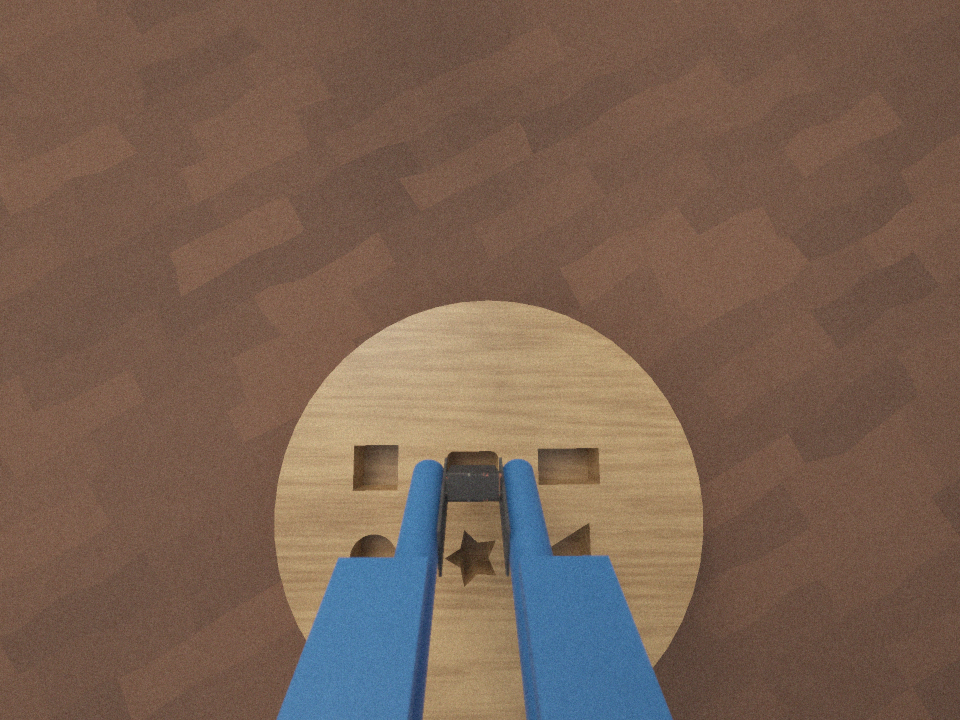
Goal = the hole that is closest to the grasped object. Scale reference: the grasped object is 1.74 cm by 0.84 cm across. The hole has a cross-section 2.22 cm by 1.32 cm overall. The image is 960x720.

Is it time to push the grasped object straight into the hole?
Yes. It's lined up and straight, so slide it straight in.

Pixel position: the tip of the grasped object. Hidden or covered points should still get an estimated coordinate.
(472, 476)

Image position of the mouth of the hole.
(472, 467)

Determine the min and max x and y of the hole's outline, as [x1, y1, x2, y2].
[446, 451, 498, 483]

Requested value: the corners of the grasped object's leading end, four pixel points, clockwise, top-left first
(452, 466), (493, 466), (493, 485), (451, 485)

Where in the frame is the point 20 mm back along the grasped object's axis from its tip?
(473, 481)

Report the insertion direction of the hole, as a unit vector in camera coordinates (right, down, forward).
[-0.02, 0.15, 0.99]

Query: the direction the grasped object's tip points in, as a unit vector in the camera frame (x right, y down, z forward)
[-0.02, 0.15, 0.99]

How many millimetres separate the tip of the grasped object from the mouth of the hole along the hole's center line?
Can't tell exactly from nearly end-on: probably 16 to 37 mm. A look from the side would help.

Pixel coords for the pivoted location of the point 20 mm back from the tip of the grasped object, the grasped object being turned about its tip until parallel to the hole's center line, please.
(473, 482)

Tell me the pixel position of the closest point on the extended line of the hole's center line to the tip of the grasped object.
(472, 471)

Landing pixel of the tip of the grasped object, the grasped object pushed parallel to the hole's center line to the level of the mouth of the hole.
(472, 471)
